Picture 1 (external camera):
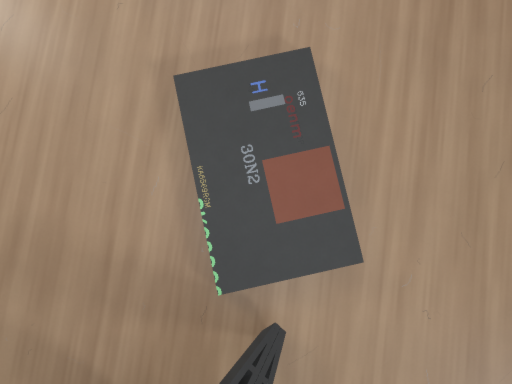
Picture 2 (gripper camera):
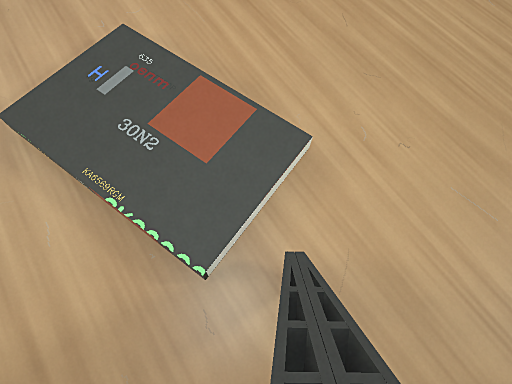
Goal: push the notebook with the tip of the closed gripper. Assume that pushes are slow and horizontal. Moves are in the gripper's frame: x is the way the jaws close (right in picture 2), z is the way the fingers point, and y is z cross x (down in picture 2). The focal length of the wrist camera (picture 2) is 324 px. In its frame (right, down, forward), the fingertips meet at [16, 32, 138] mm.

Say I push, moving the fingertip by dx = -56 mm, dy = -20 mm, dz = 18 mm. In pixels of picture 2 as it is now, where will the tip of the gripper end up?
[170, 204]

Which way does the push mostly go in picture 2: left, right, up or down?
left

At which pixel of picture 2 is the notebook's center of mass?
[158, 132]

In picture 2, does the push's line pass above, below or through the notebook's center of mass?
Below it

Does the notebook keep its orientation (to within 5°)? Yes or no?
No
